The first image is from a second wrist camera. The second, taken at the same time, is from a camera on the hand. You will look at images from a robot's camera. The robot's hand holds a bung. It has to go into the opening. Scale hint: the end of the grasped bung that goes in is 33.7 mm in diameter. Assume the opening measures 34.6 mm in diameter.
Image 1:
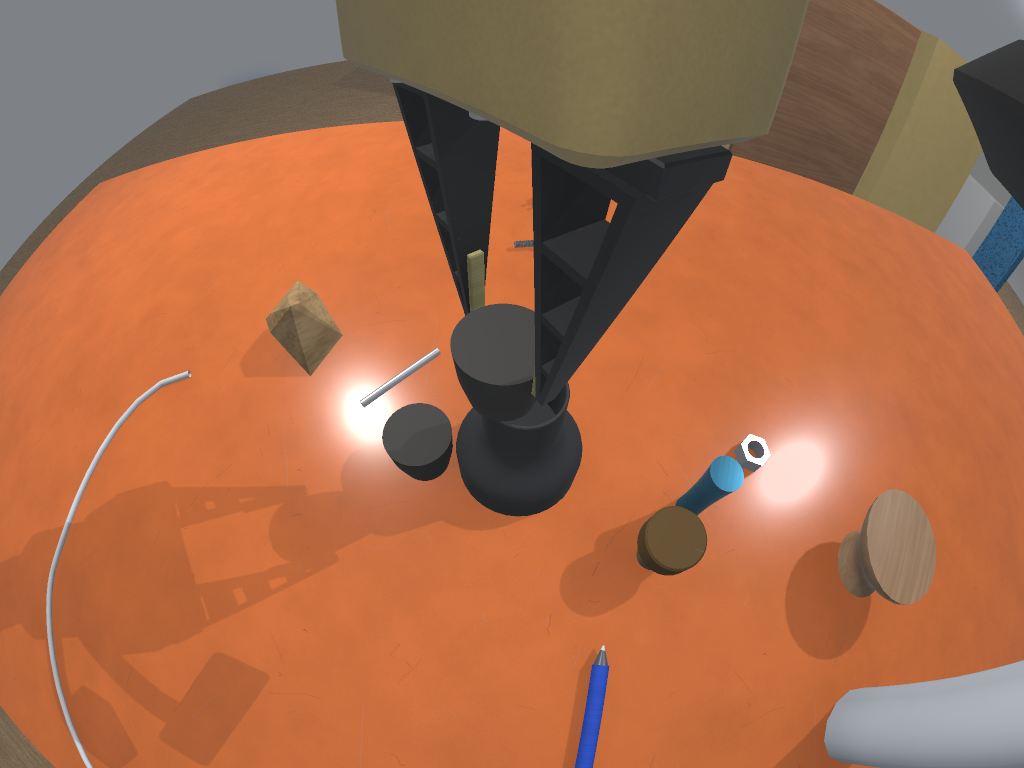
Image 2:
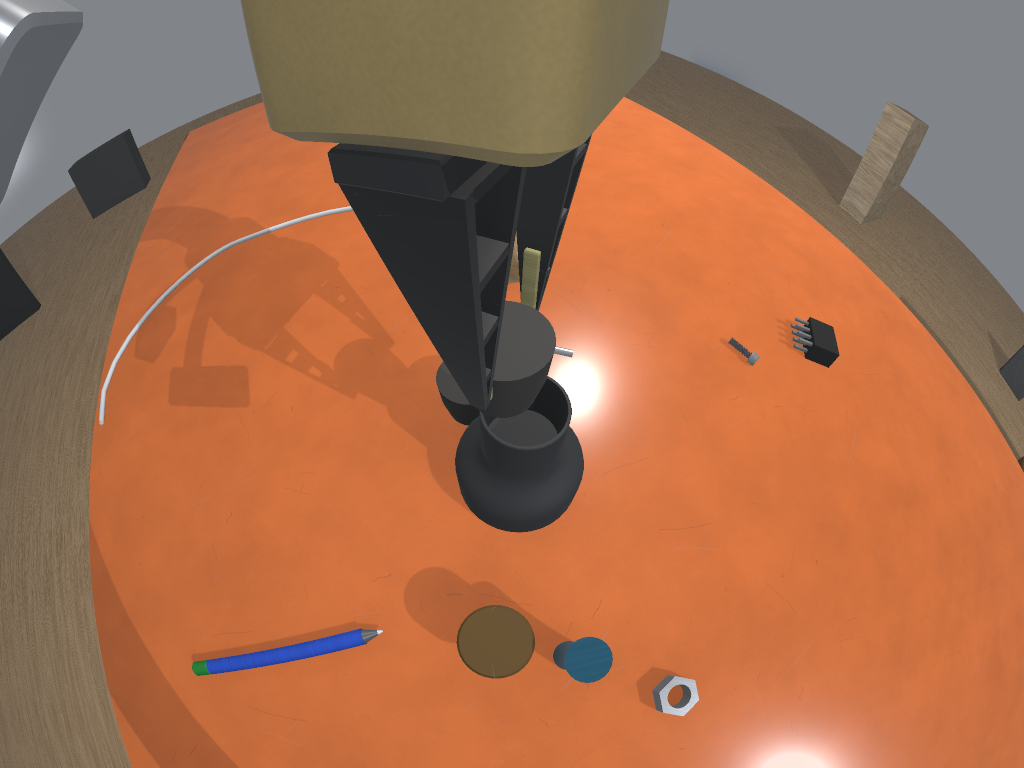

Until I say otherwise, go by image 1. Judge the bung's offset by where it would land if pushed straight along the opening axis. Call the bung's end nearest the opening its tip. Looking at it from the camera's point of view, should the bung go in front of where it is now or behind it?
behind
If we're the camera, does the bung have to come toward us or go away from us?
away from us
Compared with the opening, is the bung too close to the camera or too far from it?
Too close
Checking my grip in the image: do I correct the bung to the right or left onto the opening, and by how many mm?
Right, 9 mm
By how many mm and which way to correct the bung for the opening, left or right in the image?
9 mm right
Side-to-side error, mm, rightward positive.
-9 mm
